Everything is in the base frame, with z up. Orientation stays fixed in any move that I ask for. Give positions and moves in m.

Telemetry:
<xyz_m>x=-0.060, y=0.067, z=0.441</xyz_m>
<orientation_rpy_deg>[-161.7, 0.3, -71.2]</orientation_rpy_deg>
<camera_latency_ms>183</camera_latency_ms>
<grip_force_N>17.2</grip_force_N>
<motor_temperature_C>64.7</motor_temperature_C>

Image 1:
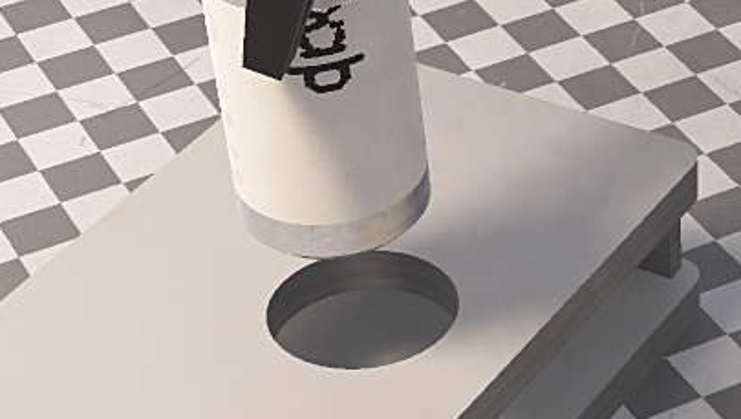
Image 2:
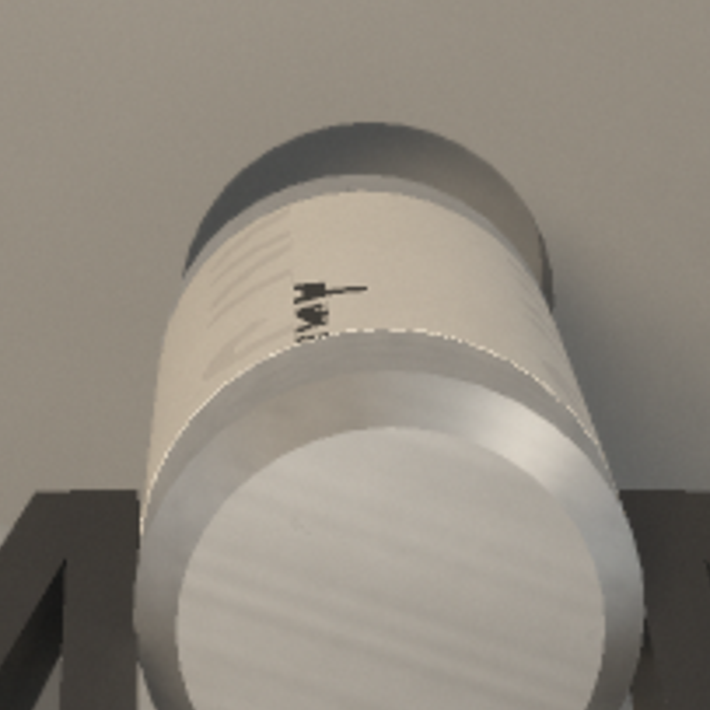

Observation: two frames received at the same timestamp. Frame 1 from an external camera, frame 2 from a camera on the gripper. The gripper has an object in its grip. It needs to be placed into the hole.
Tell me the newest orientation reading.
[-161.7, 0.3, -71.2]
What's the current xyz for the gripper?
x=-0.060, y=0.067, z=0.441
